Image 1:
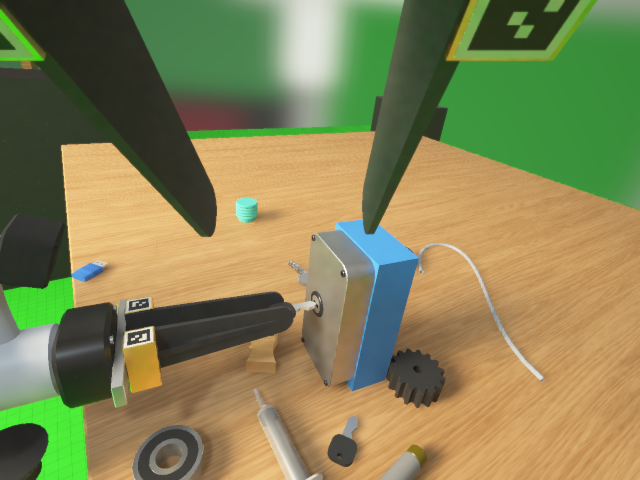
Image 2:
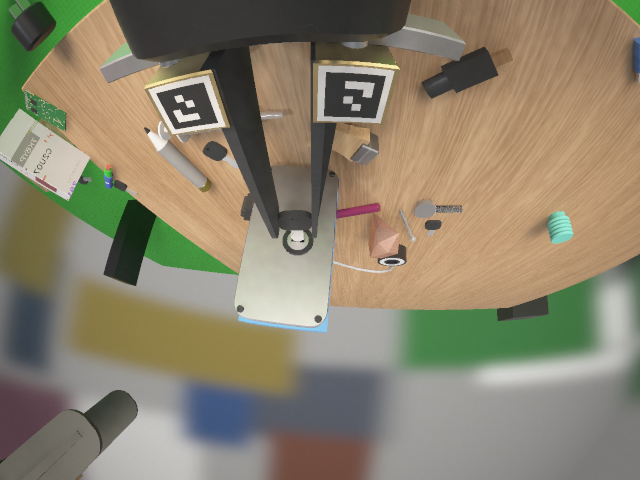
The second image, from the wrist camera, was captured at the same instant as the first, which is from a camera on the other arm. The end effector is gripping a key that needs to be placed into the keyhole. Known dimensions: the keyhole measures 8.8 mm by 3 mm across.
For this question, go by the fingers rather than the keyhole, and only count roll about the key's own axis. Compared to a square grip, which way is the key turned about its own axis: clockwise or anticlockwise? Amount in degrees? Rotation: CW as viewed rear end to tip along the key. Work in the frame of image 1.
0 degrees
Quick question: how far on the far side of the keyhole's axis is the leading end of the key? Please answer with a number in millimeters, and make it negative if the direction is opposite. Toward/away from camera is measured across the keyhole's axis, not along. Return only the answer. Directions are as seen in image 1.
0.0
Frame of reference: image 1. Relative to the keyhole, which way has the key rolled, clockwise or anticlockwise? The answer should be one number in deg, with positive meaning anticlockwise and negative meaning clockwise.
7
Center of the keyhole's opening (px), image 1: [315, 304]
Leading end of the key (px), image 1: [315, 304]
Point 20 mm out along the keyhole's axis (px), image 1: [292, 309]
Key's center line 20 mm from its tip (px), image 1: [292, 309]
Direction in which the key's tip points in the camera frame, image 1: [0.90, -0.12, 0.41]
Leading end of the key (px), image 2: [297, 239]
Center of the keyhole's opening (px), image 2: [297, 239]
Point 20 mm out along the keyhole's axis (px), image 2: [295, 227]
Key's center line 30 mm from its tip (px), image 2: [294, 219]
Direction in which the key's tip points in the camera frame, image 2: [-0.03, 0.37, 0.93]
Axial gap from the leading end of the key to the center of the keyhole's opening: 0.3 mm
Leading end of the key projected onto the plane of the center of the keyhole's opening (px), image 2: [297, 239]
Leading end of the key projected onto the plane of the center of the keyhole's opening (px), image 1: [315, 304]
